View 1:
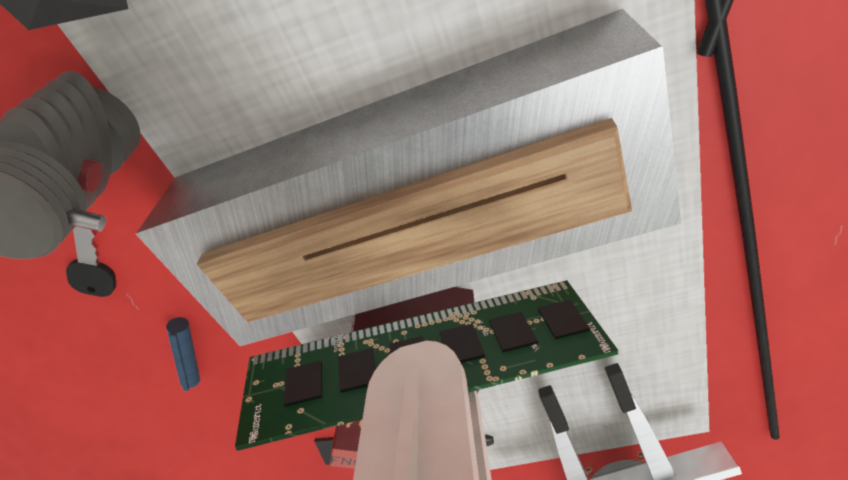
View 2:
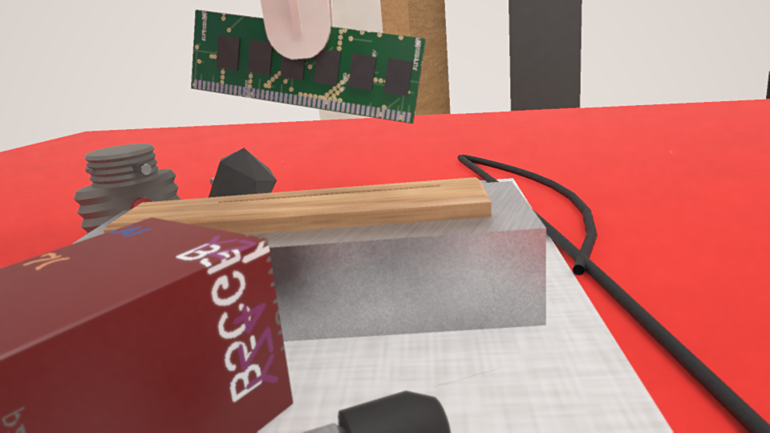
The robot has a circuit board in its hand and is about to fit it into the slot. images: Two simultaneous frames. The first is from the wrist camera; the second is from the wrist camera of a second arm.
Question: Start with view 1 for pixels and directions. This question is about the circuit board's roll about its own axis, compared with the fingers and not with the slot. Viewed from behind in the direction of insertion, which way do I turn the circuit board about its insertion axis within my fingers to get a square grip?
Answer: Anticlockwise

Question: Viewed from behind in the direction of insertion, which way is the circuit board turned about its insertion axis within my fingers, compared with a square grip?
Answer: Clockwise

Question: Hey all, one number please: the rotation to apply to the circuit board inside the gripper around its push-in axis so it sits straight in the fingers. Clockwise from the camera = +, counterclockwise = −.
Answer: -13.3°

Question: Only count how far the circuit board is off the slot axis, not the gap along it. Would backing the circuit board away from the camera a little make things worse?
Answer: Yes

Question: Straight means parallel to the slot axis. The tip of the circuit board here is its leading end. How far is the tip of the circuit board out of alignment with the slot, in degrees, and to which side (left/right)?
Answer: 10.0 degrees, left

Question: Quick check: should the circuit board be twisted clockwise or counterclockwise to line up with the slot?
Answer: counterclockwise

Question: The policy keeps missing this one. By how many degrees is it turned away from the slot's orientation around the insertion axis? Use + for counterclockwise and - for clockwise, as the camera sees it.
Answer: -12.8°

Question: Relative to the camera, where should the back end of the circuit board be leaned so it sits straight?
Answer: Away from the camera

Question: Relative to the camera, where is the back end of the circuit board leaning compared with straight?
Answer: Toward the camera

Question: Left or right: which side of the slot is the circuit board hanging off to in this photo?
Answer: left

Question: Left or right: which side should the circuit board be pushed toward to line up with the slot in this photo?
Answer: right

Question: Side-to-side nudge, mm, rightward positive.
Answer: 4.2 mm
